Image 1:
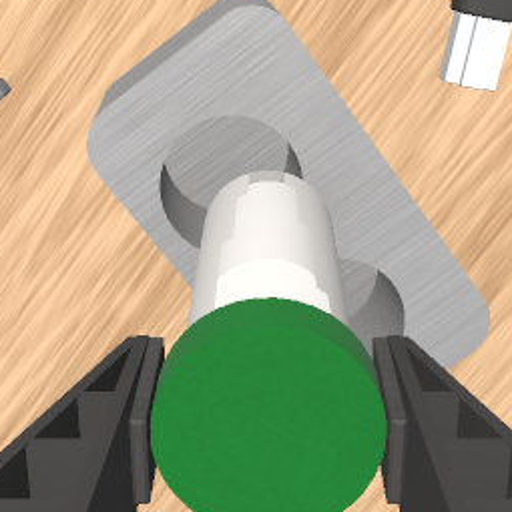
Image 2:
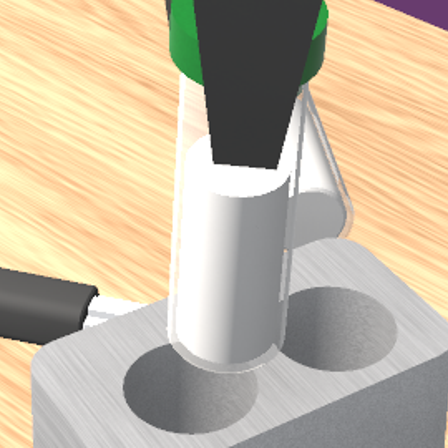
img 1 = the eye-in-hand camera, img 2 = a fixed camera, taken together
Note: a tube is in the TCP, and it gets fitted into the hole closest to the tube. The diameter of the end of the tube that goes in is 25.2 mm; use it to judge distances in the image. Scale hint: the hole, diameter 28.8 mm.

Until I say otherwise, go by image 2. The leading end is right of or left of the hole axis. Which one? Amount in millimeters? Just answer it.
right, 7 mm

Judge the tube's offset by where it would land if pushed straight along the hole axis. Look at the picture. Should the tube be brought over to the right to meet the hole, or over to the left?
left

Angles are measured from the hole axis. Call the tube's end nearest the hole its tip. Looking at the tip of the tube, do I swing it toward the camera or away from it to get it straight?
Toward

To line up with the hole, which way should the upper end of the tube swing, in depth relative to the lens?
Away from the lens

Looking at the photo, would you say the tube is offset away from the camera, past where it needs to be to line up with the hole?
Yes

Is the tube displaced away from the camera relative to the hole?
Yes

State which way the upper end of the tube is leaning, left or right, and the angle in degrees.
Right, 2.1 degrees

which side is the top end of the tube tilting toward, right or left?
right

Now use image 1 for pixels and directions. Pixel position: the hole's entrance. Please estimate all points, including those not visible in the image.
x=231, y=187

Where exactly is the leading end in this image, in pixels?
x=268, y=232

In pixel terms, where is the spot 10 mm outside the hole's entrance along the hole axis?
x=233, y=199

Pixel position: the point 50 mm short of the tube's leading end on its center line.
x=268, y=332

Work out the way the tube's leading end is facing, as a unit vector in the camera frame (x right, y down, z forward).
[0.00, -0.41, 0.91]

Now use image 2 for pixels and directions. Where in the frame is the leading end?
x=225, y=333

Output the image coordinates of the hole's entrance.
x=190, y=386

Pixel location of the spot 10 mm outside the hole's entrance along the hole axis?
x=191, y=349

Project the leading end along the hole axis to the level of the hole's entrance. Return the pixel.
x=224, y=367

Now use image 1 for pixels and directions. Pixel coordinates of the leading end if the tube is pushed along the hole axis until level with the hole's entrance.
x=265, y=220
